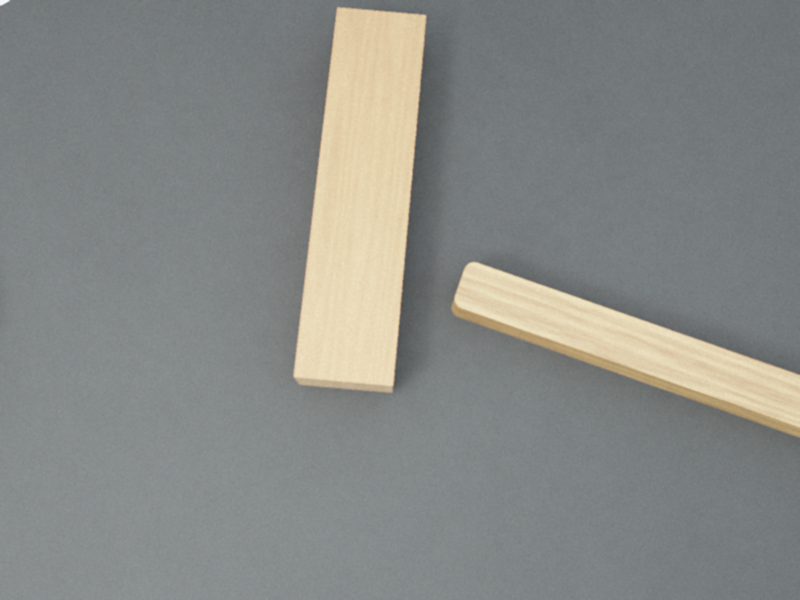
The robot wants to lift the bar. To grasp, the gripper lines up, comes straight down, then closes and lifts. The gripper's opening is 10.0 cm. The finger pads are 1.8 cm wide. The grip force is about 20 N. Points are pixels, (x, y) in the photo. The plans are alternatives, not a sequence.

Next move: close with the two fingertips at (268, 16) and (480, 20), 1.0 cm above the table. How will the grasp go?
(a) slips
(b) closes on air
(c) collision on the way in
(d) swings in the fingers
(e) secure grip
e

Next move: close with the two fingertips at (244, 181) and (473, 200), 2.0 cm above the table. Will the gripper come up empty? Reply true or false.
false

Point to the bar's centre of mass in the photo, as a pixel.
(364, 196)

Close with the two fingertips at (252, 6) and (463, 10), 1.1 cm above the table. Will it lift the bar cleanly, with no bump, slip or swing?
No

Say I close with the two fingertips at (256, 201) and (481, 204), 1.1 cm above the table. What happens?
It's held firmly, and lifts cleanly.

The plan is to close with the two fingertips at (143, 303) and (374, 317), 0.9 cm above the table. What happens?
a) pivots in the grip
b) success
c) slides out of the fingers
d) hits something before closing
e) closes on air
d
